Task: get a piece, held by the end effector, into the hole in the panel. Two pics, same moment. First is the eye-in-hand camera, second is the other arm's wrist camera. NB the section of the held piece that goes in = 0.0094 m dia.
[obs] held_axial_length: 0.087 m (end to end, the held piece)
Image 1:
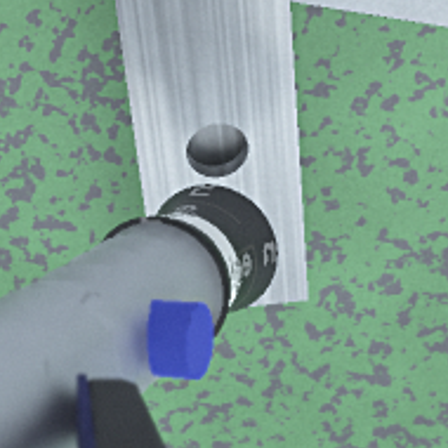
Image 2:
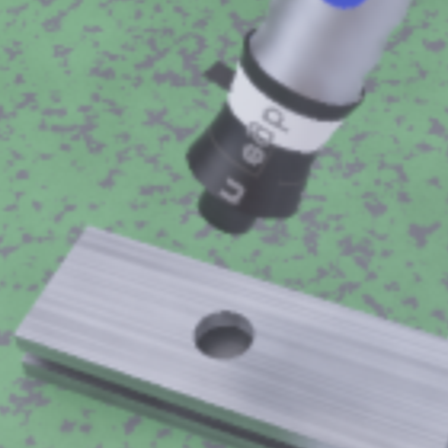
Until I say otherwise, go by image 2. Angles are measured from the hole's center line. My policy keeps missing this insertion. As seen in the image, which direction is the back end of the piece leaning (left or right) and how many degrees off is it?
Right, 28 degrees
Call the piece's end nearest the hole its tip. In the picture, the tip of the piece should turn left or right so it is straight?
right
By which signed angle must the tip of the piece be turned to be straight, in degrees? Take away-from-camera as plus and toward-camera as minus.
+12°
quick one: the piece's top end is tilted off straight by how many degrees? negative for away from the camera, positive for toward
-12°
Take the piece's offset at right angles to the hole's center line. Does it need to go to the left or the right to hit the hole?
left
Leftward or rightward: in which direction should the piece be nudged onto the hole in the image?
Leftward
